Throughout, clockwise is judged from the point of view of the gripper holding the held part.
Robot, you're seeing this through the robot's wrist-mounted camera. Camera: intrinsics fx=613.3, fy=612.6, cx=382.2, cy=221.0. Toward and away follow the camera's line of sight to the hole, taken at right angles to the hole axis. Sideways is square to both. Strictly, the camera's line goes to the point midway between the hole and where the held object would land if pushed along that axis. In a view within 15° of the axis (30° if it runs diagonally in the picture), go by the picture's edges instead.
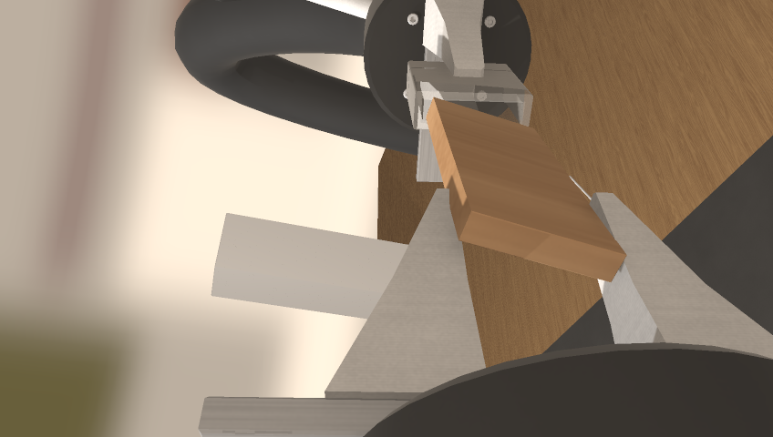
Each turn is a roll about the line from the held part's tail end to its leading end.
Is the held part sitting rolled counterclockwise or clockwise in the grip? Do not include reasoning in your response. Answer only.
Clockwise
